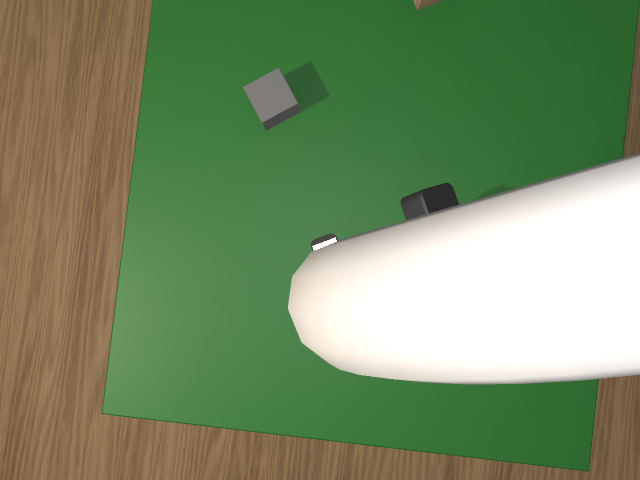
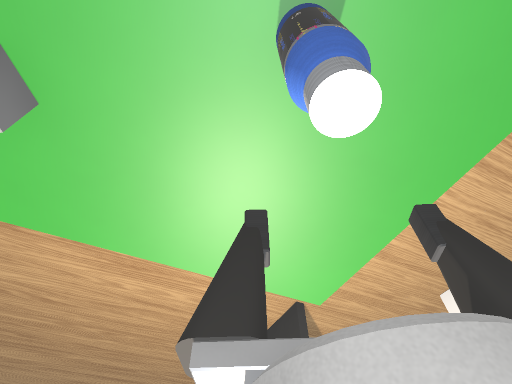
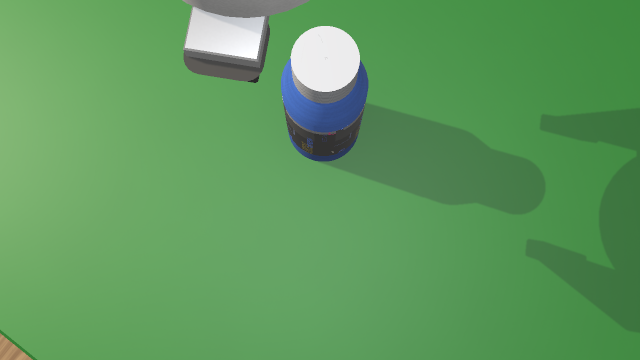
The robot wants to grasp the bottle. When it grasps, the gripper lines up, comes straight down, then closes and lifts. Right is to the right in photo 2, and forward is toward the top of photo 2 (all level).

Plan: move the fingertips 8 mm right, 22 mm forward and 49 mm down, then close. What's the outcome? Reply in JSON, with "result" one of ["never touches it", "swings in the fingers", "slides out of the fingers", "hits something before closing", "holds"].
{"result": "holds"}

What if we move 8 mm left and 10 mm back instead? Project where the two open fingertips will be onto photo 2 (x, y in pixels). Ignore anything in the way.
[245, 237] and [380, 233]

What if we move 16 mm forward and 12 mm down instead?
[266, 160] and [410, 155]

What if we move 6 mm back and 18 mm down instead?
[265, 197] and [388, 193]

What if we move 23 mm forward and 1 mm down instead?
[268, 160] and [432, 155]
